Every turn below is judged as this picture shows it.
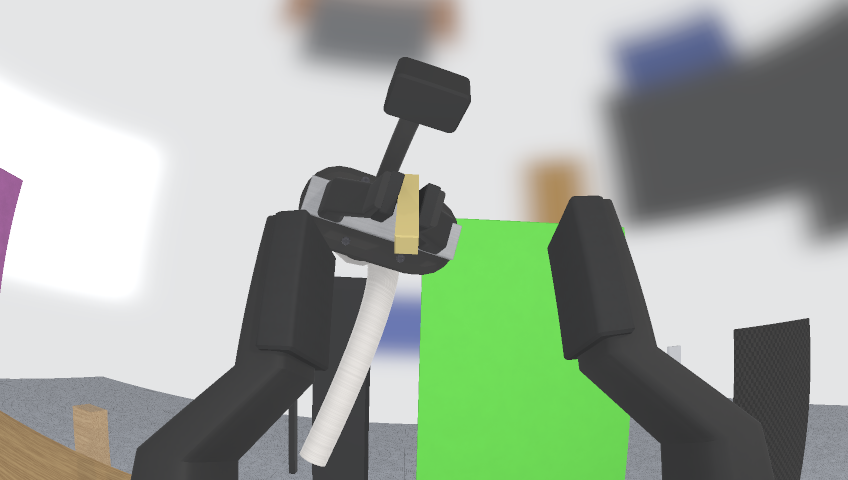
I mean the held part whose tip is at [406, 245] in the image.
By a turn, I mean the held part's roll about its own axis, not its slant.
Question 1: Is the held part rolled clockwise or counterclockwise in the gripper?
counterclockwise
